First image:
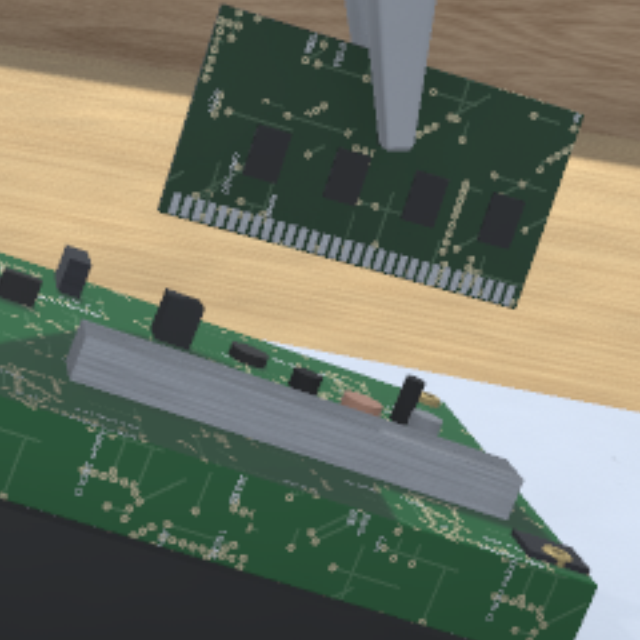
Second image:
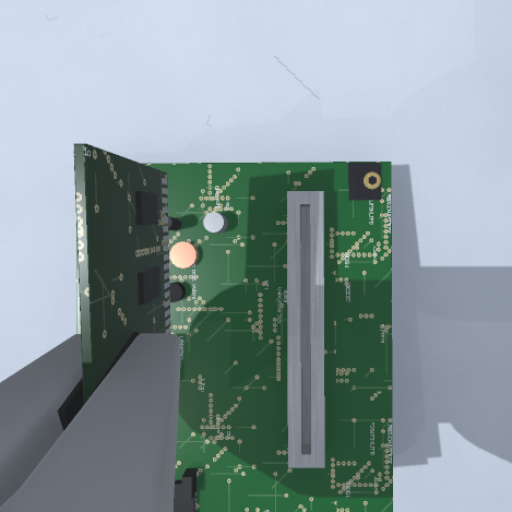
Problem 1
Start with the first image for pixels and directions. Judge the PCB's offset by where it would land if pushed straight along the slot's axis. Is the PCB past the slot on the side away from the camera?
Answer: Yes
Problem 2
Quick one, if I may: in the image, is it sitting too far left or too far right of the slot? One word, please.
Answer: left
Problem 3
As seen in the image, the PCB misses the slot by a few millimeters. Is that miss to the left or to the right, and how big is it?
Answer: To the left, 3.4 mm
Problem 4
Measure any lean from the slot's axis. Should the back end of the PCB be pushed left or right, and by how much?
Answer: Right, 3.5°
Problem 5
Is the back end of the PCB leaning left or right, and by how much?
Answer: Left, 3.5°
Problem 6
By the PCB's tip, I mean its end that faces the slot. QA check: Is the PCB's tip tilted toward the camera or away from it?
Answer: The tip is tilted 3.2° away from the camera.
